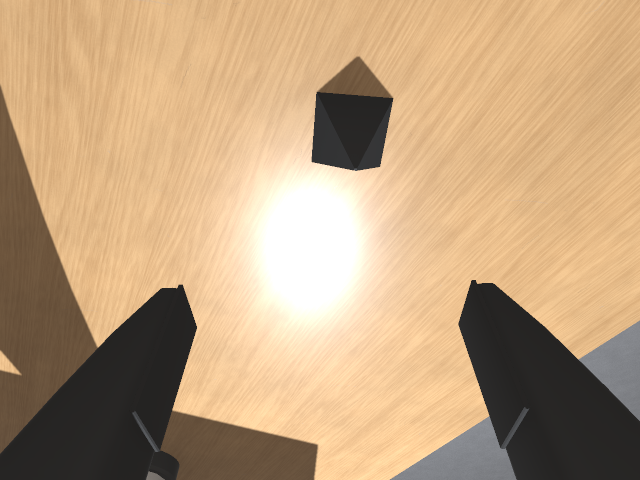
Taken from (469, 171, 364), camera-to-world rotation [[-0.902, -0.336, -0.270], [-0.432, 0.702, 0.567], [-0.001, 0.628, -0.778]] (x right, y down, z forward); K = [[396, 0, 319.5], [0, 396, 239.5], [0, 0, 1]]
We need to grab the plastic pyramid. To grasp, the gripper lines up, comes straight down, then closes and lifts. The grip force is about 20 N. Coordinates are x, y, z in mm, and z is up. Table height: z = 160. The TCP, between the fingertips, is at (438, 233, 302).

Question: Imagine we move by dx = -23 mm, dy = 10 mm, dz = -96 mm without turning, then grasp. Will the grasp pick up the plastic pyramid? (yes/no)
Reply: no

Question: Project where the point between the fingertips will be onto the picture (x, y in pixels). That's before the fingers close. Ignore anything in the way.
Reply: (360, 170)

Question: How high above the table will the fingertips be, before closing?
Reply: 46 mm
